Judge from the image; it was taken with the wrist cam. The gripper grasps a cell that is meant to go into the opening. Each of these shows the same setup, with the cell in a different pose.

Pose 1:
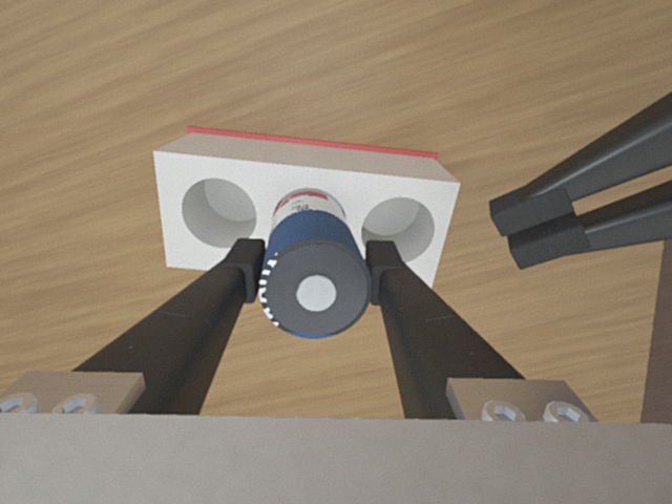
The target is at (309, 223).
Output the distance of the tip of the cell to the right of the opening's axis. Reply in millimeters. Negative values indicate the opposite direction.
-0.1
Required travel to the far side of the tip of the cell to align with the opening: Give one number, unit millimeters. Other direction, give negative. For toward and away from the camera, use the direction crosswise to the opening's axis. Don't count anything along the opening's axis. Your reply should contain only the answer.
+0.2

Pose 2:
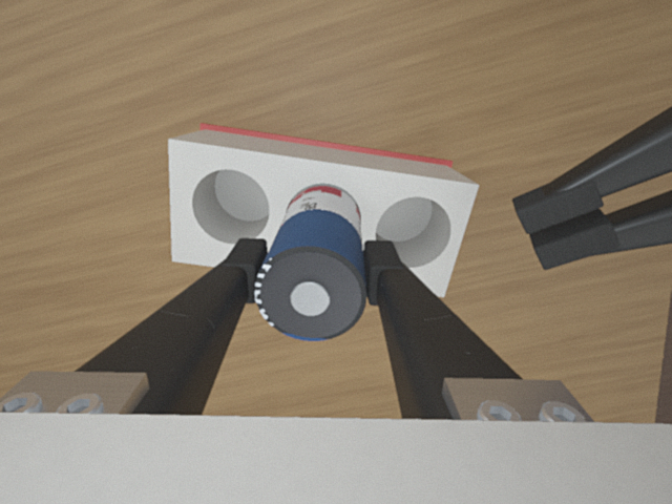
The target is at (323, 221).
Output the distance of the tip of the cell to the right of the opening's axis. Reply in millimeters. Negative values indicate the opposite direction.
0.0
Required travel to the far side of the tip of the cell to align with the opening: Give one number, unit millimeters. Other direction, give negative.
0.0

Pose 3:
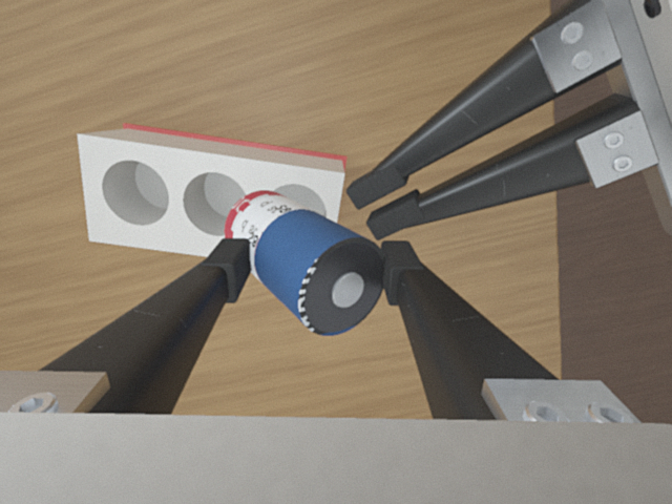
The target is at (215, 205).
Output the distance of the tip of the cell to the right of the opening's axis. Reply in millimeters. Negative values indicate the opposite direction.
+30.0
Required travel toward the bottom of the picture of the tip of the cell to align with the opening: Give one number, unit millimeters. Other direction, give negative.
-0.8

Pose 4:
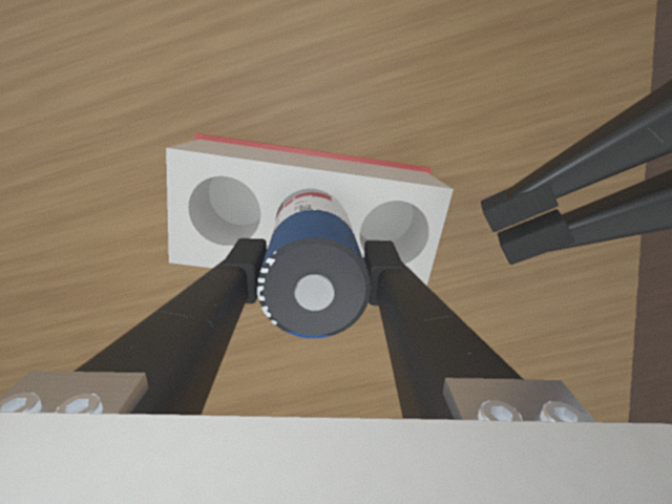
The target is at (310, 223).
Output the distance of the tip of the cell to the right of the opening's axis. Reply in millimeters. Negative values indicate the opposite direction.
+1.1
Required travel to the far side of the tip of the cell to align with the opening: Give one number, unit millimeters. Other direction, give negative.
+1.8

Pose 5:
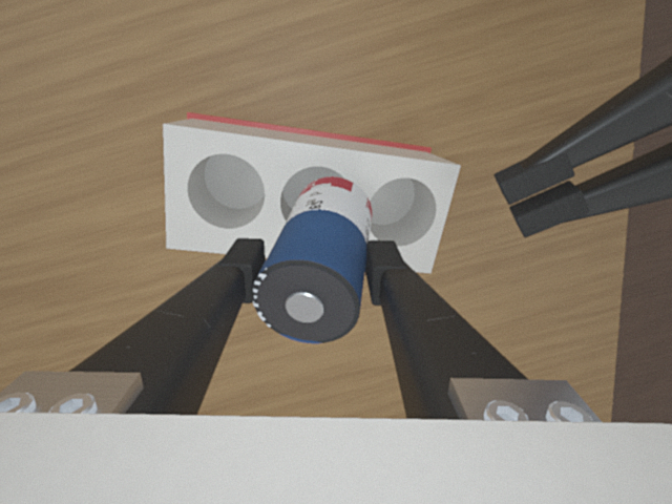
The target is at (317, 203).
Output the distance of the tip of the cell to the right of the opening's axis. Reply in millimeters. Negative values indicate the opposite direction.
+6.2
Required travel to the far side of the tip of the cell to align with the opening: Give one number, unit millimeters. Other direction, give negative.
-2.7

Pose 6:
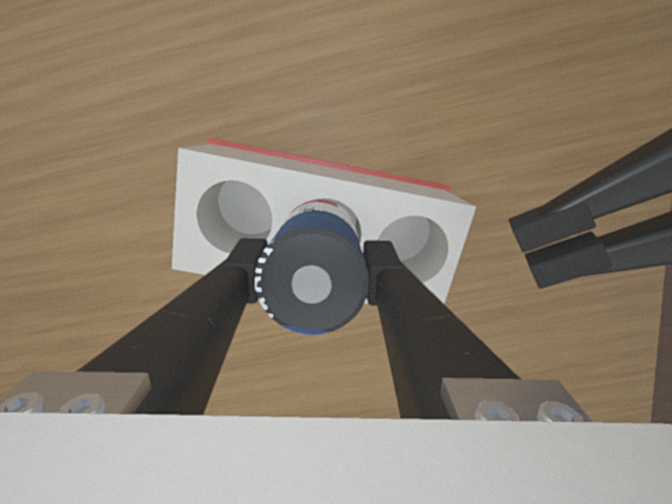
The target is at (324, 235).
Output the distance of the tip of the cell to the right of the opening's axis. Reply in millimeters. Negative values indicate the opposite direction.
-2.2
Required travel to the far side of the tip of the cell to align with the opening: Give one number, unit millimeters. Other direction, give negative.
0.0

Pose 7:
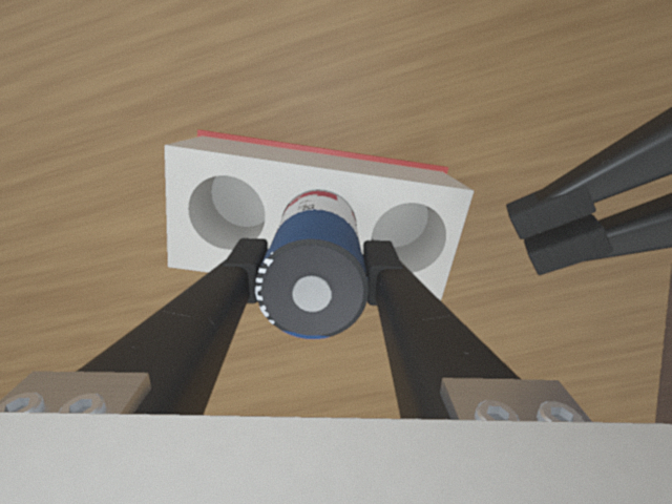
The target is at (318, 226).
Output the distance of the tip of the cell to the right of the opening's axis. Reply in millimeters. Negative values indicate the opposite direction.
0.0
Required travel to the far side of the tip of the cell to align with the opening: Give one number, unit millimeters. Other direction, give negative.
0.0

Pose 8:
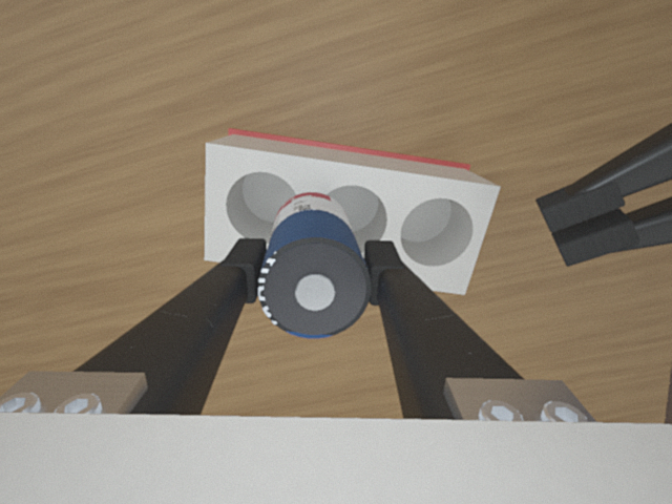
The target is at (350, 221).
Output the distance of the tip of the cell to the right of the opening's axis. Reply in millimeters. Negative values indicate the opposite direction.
-17.7
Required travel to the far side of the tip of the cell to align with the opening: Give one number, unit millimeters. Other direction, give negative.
-0.6
